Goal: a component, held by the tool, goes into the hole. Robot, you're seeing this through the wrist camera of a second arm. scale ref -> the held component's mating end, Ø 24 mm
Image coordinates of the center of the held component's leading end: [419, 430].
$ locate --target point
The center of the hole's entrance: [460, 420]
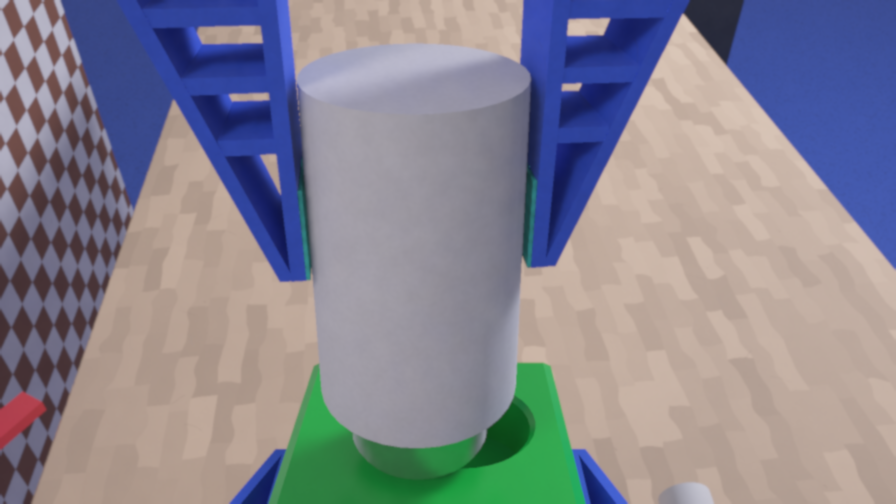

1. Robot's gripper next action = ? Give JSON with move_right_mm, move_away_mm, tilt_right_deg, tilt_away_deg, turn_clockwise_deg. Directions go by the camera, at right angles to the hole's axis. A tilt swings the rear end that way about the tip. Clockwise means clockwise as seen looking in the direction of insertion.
{"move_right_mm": 7.6, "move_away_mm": 8.0, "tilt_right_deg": 0, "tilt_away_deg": 9, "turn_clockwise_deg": 0}

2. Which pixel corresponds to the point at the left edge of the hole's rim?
[391, 421]

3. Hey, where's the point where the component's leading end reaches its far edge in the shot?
[421, 388]

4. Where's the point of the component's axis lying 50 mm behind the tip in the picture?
[415, 176]

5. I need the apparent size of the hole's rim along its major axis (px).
139 px

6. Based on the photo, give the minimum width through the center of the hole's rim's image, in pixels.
80 px

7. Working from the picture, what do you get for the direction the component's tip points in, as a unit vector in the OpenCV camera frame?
[-0.01, 0.86, 0.51]

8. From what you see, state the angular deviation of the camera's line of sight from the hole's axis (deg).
56 degrees

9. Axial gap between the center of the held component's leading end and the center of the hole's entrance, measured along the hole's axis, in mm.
3 mm

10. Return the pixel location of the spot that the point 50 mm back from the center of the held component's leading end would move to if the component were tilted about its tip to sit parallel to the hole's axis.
[415, 158]

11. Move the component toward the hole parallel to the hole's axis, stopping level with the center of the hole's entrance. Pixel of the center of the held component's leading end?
[420, 446]
